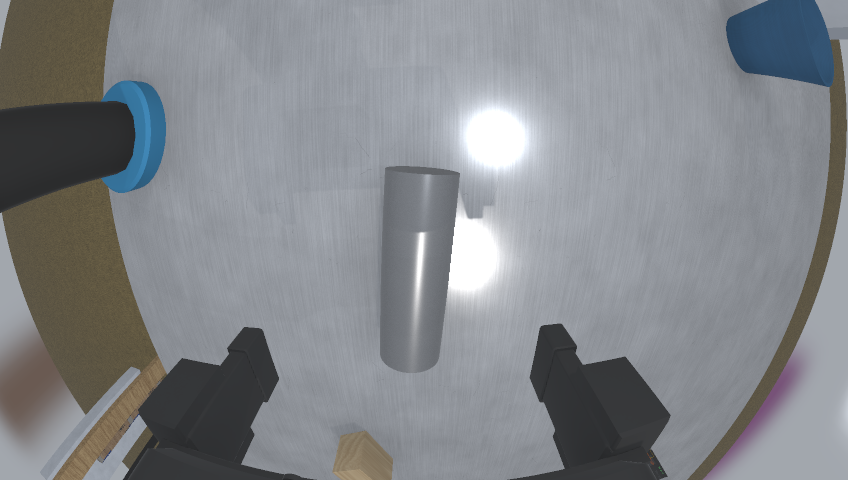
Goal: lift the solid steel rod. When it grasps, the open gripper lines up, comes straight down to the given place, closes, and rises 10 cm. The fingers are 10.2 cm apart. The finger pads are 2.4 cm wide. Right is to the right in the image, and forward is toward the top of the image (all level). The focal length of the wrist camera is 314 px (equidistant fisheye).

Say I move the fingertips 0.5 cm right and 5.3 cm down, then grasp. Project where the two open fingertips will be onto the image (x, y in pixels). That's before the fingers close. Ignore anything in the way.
[318, 295] and [511, 291]

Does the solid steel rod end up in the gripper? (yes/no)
no
